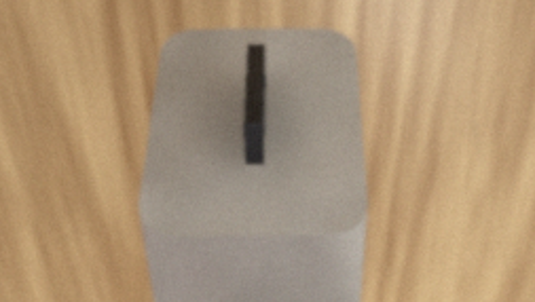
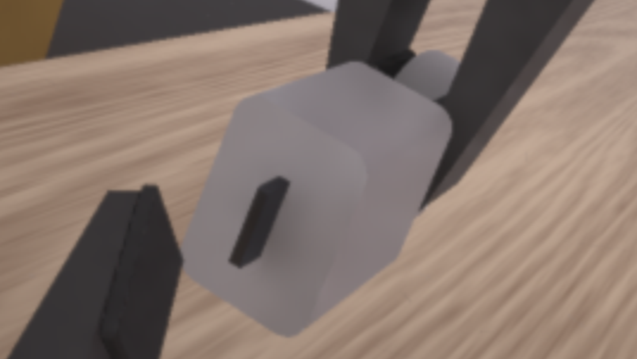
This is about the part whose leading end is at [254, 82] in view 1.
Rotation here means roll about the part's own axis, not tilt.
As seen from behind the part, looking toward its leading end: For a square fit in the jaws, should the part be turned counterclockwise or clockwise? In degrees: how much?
0°
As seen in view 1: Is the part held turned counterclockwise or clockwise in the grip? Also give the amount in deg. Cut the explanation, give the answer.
0°
